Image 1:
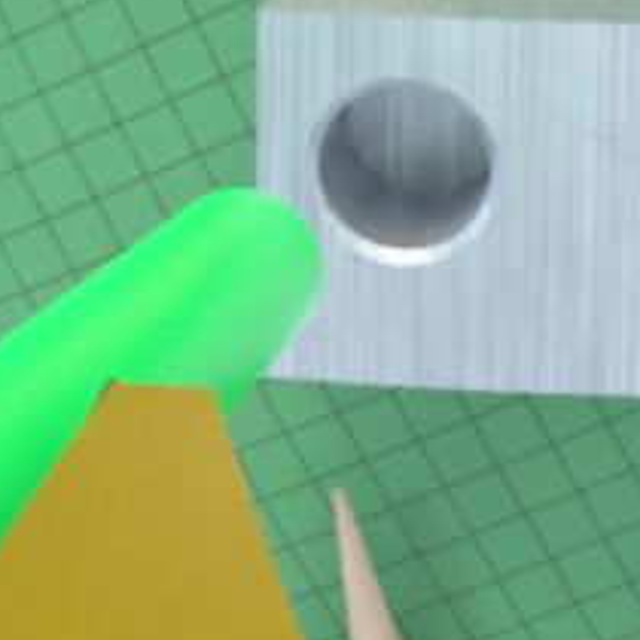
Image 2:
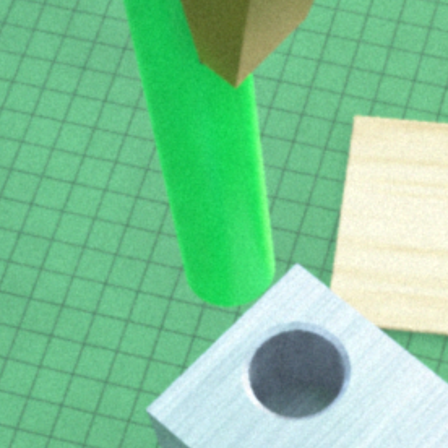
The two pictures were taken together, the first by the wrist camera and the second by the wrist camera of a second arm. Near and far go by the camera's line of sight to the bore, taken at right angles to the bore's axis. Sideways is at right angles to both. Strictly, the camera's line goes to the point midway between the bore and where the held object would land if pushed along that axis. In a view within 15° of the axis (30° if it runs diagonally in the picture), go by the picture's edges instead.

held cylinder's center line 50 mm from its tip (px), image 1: [83, 415]
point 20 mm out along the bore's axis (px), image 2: [291, 325]
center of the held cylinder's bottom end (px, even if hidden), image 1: [249, 263]
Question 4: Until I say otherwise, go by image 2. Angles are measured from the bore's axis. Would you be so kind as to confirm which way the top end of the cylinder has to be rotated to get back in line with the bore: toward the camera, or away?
Toward
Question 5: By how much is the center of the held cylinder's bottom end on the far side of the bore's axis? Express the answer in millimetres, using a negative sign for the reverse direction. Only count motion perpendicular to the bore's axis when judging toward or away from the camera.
+8.1
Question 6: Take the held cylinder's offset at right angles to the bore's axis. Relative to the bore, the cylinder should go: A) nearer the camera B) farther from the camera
A
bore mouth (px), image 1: [402, 172]
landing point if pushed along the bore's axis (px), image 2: [244, 344]
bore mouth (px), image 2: [296, 370]
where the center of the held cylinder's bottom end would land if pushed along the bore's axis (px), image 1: [297, 189]
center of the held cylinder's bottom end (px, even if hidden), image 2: [231, 275]
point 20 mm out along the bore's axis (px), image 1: [380, 221]
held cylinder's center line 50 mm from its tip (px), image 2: [198, 83]
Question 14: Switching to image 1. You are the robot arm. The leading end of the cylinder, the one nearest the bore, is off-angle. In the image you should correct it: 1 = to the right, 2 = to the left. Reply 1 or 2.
2
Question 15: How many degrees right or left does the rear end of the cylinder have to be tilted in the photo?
5° right.
